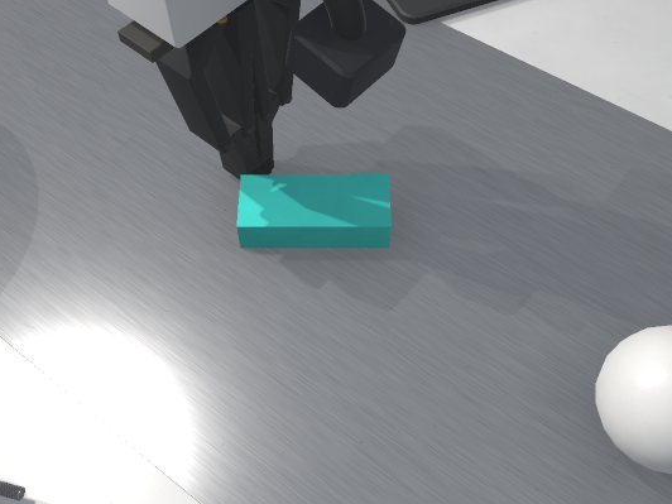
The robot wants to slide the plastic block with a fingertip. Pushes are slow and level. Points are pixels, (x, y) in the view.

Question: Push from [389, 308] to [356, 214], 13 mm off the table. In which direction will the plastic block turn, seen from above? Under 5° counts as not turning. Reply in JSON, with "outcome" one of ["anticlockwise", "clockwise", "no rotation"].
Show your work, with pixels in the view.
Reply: In the view, it goes mostly up.
The center of mass is at [314, 211].
The push's line passes right of the center of mass.
Pushing up, right of the center of mass, turns it counterclockwise.
Answer: {"outcome": "anticlockwise"}
